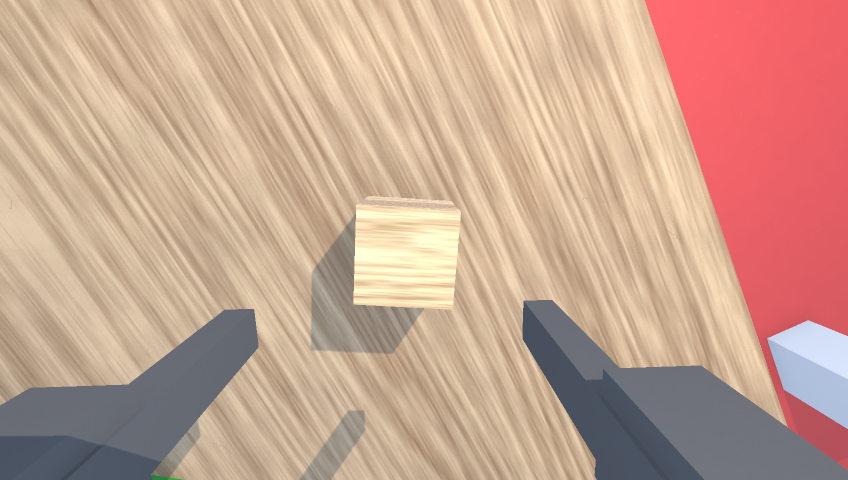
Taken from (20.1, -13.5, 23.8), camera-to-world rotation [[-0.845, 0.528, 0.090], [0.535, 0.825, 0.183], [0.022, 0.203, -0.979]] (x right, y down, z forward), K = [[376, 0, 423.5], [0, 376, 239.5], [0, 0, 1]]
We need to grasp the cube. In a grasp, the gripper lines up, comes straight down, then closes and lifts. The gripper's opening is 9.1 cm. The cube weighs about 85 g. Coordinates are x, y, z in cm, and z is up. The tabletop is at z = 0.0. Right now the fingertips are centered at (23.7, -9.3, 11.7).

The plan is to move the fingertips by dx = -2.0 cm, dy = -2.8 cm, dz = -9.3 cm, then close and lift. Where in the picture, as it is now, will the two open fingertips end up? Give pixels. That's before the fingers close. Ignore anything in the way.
(323, 199) and (484, 195)

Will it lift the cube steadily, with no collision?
Yes

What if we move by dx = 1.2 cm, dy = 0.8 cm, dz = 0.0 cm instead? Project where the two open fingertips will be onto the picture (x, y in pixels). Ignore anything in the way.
(243, 363) and (505, 354)

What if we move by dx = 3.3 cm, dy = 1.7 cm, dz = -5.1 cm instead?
(267, 343) and (452, 337)

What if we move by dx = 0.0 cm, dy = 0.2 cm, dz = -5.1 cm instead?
(303, 284) and (494, 278)
